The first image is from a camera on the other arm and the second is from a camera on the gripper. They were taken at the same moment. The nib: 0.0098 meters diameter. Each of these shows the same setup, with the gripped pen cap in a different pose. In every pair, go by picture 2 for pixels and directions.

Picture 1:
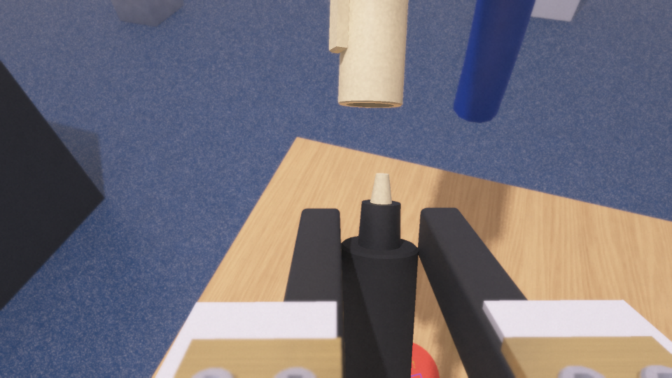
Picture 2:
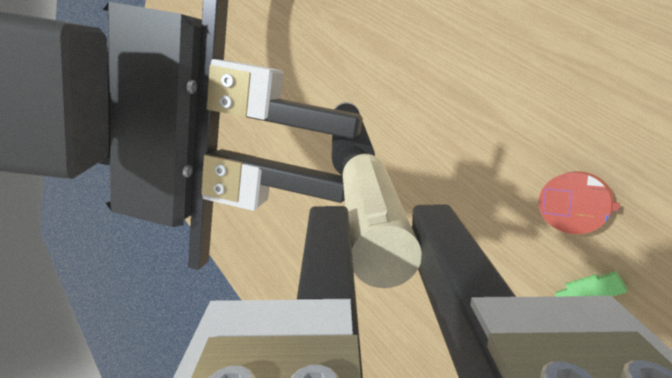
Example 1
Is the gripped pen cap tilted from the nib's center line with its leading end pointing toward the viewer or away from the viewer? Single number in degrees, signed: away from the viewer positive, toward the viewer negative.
0
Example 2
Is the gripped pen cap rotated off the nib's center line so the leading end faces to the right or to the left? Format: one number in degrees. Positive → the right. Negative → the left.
0
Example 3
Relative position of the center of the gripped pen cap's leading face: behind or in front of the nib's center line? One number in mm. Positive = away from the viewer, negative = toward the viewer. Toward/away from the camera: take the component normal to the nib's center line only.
-2.4

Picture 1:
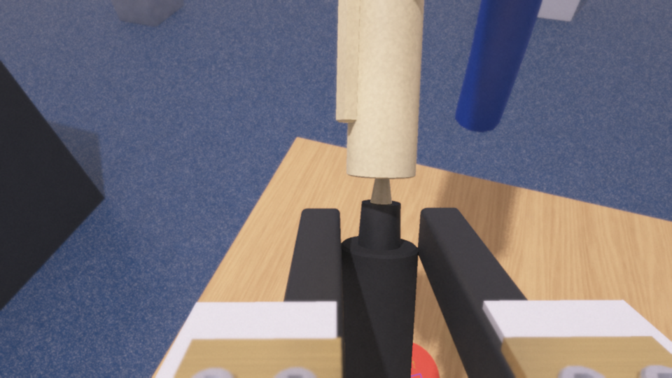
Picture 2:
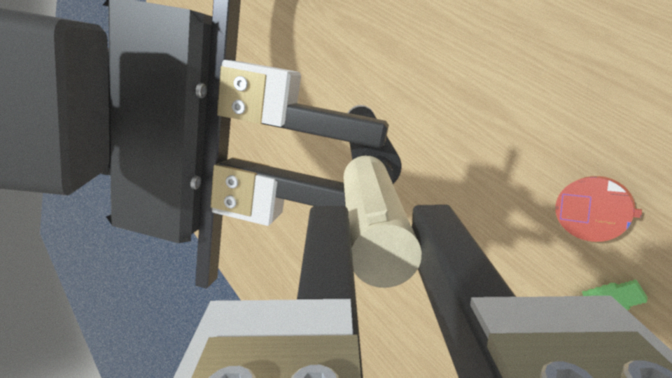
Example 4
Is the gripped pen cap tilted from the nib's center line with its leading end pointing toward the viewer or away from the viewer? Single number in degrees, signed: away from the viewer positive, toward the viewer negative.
1
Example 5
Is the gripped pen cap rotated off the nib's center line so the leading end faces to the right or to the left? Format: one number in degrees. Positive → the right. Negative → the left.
0
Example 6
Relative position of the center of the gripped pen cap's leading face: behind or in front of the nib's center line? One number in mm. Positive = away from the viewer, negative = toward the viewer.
-3.9

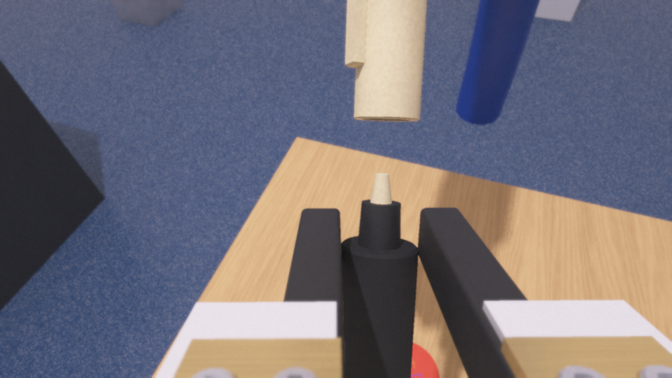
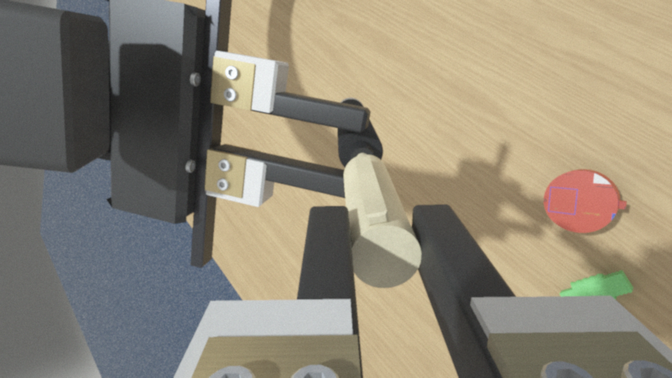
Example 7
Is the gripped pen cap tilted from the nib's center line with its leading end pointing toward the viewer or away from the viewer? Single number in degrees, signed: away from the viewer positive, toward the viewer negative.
0
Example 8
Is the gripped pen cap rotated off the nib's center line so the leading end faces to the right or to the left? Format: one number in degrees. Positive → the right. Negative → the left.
0
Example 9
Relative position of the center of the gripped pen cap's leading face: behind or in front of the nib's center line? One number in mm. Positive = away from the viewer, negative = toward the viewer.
0.1
